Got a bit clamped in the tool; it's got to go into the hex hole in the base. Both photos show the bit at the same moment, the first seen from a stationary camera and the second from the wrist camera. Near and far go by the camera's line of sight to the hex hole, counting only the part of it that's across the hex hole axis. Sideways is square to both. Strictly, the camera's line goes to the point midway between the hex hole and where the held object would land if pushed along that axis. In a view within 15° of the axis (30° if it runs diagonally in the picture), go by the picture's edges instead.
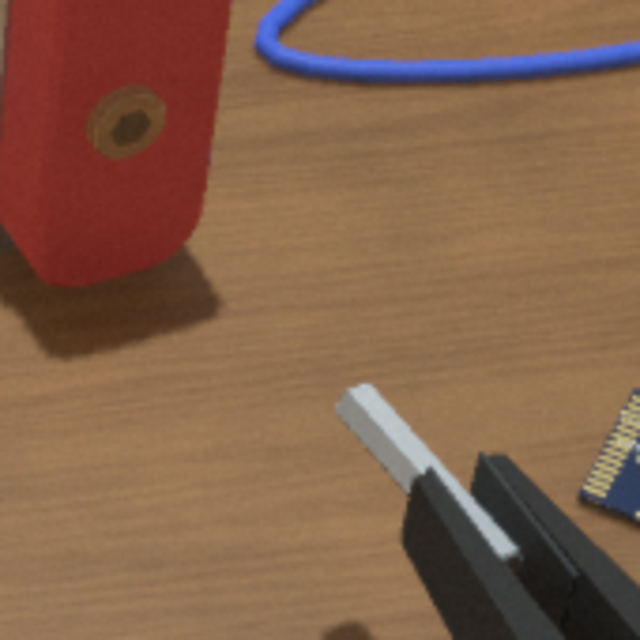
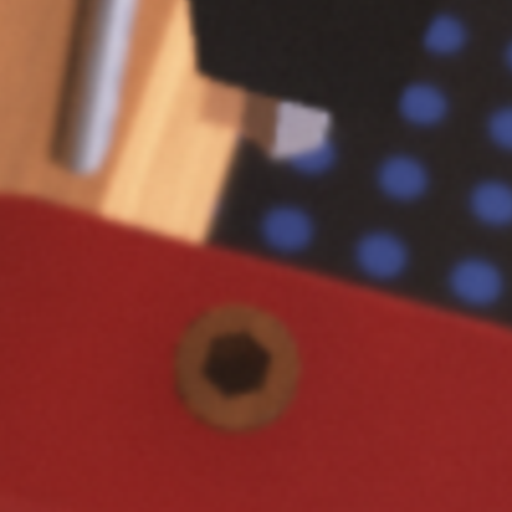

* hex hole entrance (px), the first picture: (131, 128)
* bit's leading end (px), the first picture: (353, 400)
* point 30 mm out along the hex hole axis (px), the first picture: (220, 240)
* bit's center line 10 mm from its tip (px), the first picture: (392, 443)
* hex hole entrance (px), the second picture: (236, 364)
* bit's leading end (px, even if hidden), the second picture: (285, 118)
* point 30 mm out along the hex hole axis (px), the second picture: (246, 274)
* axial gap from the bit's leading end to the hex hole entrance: 70.1 mm
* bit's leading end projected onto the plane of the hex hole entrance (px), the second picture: (251, 366)
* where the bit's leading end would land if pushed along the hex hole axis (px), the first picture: (131, 121)

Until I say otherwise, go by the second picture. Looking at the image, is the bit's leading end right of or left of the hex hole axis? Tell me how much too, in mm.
1.7 mm right

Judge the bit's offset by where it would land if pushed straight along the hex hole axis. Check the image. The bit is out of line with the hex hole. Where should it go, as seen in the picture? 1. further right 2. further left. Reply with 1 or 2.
2

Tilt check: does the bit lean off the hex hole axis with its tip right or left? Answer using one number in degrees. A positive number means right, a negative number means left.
0.0

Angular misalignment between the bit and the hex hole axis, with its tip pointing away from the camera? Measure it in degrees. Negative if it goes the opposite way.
+2.7
